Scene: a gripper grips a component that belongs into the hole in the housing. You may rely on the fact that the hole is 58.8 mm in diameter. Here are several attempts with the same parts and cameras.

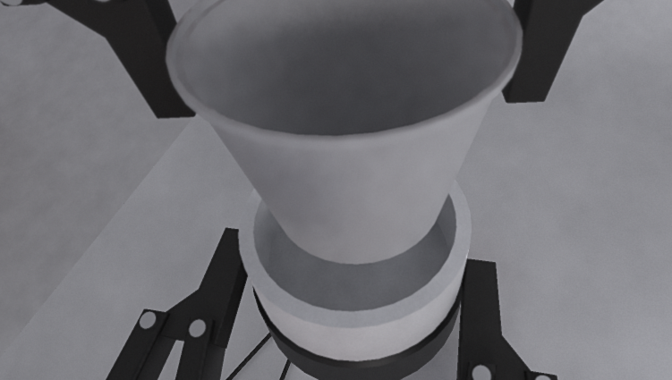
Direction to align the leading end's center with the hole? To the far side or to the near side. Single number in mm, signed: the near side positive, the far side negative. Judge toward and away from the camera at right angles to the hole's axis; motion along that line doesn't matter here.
3.3
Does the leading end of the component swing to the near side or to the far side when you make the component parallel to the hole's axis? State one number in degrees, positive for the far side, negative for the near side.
0
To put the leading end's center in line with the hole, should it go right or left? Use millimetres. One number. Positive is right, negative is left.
-1.6
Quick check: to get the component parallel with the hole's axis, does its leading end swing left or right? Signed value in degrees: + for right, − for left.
0
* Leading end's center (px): (358, 190)
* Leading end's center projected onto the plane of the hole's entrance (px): (359, 205)

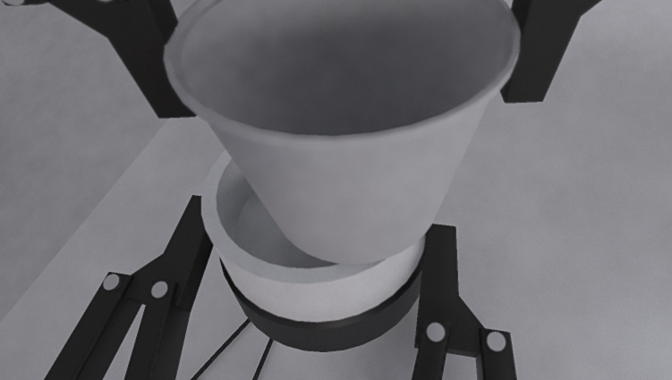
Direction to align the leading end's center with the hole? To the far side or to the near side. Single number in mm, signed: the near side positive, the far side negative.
-6.9
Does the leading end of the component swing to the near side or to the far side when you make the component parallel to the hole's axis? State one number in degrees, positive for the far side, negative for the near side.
0
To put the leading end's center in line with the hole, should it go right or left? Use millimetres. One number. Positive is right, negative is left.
-10.7
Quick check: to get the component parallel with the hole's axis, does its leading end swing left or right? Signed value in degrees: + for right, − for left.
0
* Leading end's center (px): (355, 191)
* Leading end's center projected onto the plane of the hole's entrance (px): (356, 193)

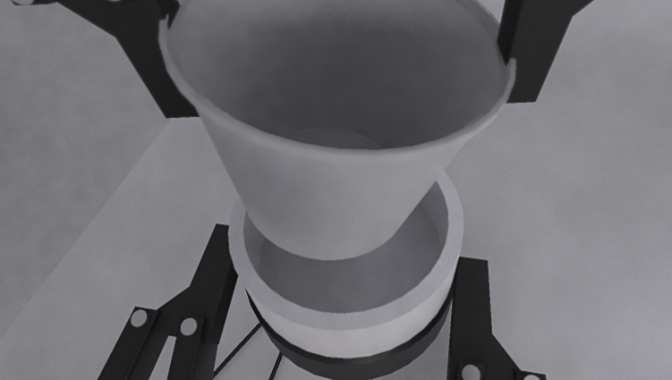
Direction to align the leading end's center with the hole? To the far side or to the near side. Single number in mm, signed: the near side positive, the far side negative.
6.6
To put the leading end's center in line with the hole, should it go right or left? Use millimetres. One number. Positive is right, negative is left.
3.8
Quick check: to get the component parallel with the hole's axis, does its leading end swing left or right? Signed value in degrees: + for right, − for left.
10
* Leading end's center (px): (328, 185)
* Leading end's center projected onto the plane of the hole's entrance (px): (330, 197)

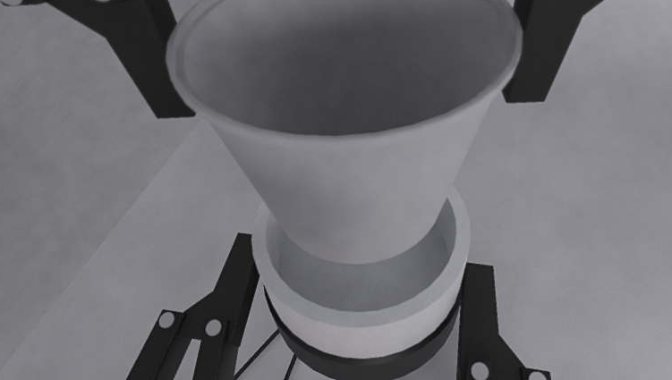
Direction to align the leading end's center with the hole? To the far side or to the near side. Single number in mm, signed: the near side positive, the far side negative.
0.0
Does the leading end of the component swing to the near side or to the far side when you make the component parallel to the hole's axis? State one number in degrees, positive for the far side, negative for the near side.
0
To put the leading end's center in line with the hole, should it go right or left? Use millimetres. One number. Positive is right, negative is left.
0.0
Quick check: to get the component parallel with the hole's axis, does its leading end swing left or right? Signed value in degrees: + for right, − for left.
0
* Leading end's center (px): (358, 190)
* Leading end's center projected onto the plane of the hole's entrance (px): (360, 221)

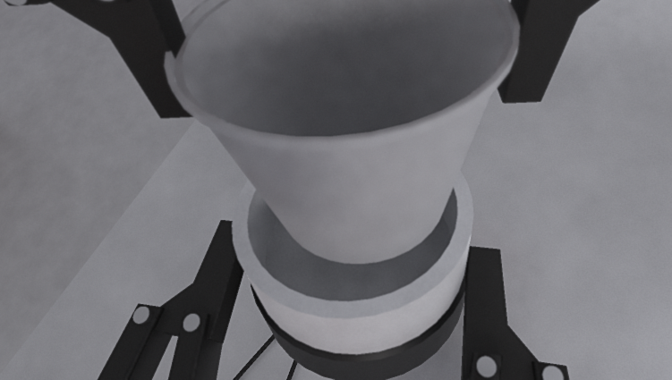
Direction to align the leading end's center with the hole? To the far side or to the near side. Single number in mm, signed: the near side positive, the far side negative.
3.4
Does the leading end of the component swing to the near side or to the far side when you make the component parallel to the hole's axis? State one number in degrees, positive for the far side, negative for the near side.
0
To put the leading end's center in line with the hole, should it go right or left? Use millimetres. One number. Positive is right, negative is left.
-3.4
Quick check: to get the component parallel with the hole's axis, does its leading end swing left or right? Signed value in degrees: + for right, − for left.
0
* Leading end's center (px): (362, 190)
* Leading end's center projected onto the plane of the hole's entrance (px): (362, 192)
